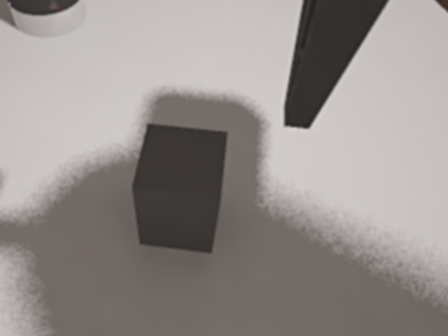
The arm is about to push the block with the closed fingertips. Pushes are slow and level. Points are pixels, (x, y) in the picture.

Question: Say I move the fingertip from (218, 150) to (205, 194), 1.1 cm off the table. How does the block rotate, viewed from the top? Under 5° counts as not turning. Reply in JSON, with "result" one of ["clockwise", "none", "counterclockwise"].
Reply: {"result": "clockwise"}
